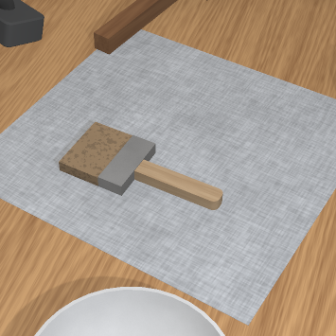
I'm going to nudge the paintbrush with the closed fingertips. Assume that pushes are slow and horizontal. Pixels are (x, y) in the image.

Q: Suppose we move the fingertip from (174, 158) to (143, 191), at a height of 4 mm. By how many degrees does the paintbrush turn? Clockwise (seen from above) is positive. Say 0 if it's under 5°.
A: 34
